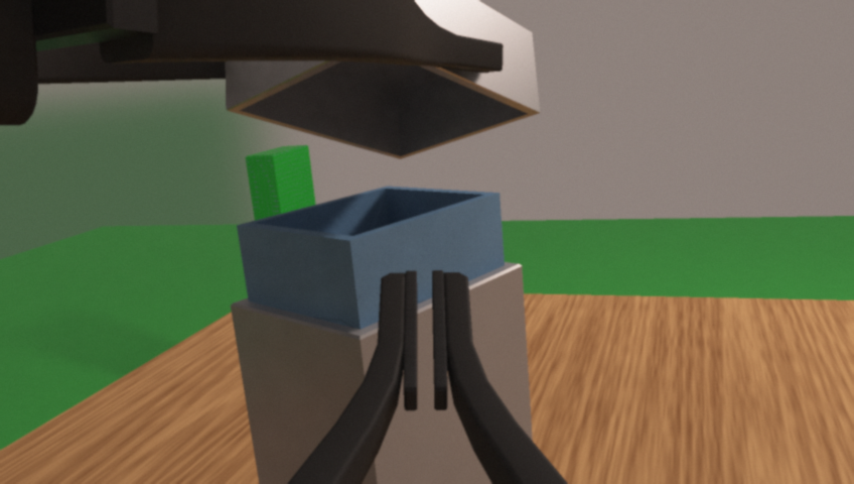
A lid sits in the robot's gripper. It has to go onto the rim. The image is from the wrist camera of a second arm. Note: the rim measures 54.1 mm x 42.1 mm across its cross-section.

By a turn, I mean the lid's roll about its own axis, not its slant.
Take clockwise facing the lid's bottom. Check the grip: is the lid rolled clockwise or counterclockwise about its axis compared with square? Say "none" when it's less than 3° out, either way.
none
